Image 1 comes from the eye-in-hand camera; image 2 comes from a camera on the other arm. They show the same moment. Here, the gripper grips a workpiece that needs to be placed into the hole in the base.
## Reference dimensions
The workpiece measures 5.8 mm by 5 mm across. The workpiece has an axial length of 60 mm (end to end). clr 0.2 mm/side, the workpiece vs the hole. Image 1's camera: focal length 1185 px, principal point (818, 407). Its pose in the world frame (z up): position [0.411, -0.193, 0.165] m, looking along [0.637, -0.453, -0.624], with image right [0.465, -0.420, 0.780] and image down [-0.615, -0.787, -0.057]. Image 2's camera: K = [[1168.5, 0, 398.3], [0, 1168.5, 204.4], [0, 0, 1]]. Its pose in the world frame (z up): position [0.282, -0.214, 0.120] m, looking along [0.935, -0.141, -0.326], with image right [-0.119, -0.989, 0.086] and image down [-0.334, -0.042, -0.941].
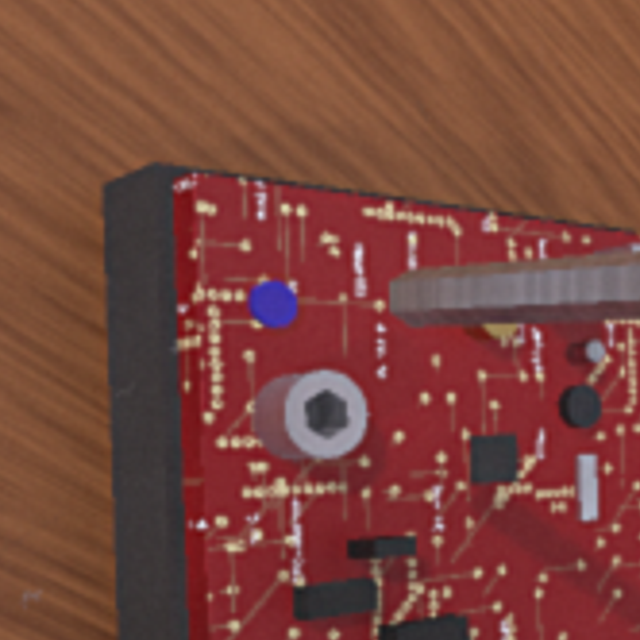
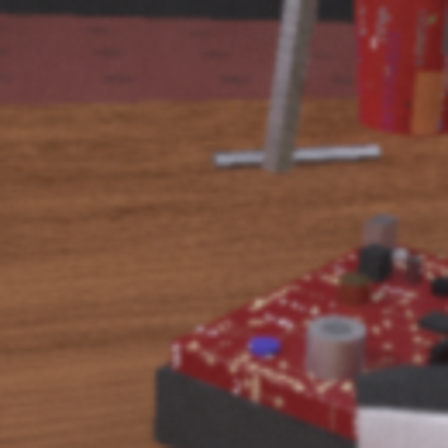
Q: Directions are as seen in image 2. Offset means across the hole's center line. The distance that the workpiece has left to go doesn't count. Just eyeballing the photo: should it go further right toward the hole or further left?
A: It should go further right.
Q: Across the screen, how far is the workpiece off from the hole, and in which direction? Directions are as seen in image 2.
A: 12.5 mm to the left
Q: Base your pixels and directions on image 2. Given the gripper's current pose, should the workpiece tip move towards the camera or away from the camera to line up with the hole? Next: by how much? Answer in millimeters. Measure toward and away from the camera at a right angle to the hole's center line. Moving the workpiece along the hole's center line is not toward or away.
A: Away, 0.3 mm
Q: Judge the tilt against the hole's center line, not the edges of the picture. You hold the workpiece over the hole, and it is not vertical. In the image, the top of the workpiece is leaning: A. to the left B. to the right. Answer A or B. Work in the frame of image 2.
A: B
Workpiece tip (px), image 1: (408, 298)
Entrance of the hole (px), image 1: (327, 414)
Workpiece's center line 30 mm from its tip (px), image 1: (617, 286)
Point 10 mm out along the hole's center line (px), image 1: (372, 409)
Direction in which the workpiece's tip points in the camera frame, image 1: [-0.80, -0.02, 0.59]
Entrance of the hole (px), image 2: (336, 328)
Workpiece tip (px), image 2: (276, 169)
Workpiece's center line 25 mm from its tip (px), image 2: (297, 27)
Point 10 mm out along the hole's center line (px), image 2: (340, 277)
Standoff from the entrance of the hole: 29.5 mm
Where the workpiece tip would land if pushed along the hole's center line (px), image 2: (268, 325)
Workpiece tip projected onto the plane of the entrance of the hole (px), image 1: (265, 327)
